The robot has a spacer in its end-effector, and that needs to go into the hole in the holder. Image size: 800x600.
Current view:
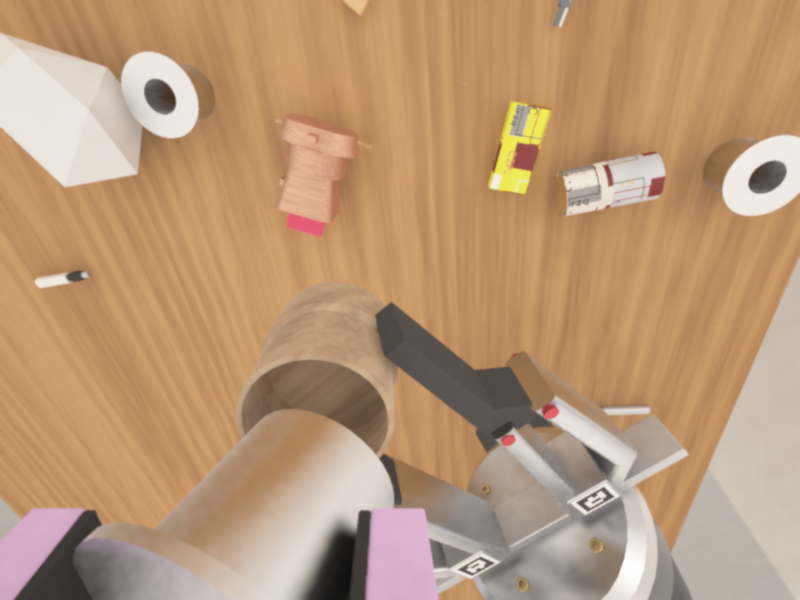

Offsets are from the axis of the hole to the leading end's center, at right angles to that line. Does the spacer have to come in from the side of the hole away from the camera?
No

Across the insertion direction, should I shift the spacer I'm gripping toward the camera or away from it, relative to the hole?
I should shift it away from the camera.

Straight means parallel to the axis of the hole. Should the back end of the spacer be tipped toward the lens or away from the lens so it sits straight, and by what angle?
Toward the lens, 8°

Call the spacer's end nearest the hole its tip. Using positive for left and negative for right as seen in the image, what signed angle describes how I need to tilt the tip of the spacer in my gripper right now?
20°
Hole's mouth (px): (315, 422)
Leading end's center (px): (319, 475)
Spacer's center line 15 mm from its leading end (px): (269, 549)
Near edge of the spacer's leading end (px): (328, 418)
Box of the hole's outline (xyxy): [241, 359, 388, 477]
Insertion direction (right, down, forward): [-0.03, -0.38, 0.92]
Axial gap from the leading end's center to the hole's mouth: 15.9 mm
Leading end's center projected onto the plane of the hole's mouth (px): (330, 419)
